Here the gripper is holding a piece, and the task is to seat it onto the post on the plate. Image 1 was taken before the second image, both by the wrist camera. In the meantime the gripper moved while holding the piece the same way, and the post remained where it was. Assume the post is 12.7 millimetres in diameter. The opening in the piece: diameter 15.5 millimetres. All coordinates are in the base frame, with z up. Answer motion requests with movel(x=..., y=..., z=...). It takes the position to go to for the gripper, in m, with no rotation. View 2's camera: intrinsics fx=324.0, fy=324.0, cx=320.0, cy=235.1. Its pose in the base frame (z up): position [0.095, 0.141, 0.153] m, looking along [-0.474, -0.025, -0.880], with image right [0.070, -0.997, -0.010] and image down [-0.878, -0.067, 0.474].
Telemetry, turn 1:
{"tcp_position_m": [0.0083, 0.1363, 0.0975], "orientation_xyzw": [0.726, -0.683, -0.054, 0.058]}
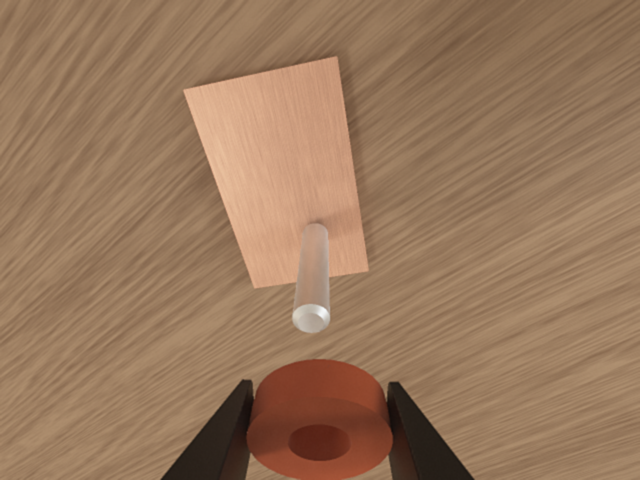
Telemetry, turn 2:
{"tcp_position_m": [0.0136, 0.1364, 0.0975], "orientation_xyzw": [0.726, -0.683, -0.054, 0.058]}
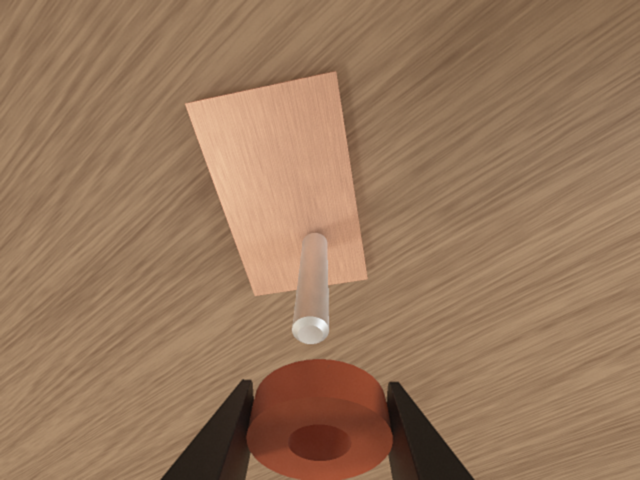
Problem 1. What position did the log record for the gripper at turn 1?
[0.0083, 0.1363, 0.0975]

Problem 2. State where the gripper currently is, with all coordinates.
[0.0136, 0.1364, 0.0975]
